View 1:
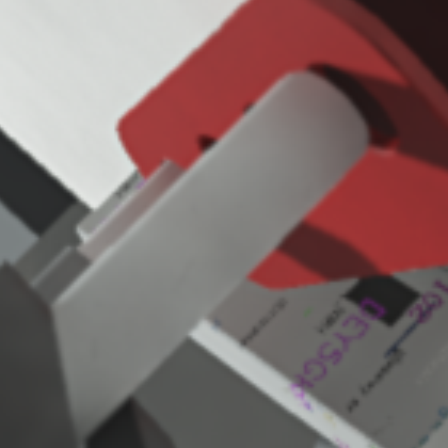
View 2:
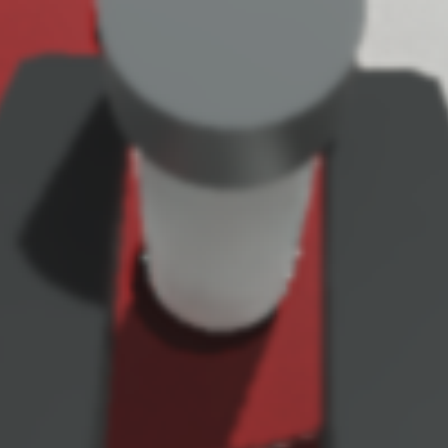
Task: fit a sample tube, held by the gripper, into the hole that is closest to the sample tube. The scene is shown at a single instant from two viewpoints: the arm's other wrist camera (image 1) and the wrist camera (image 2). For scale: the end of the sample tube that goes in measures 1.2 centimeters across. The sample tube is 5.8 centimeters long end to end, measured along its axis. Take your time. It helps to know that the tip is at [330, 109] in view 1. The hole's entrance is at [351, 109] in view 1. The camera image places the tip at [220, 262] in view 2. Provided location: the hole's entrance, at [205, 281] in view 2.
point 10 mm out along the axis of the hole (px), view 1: [290, 170]
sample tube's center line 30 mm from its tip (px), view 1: [138, 302]
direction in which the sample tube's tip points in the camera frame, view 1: [0.70, -0.70, 0.10]
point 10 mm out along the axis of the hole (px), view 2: [205, 252]
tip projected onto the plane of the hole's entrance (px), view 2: [220, 266]
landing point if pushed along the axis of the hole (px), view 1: [339, 101]
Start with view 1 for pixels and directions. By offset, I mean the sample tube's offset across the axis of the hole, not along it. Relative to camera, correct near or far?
Near
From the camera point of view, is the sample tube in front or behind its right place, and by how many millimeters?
Behind, 0.9 mm
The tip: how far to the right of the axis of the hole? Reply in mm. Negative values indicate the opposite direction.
-1.6
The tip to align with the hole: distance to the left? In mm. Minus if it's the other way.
-1.6
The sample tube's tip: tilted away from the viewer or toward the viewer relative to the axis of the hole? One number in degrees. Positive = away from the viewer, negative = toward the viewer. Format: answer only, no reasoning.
0.0
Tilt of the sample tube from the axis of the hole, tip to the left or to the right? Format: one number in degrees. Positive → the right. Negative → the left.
0.0
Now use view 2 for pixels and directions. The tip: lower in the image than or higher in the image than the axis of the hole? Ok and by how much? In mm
higher, 1.3 mm
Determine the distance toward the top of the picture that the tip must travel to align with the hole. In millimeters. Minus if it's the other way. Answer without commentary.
-1.3
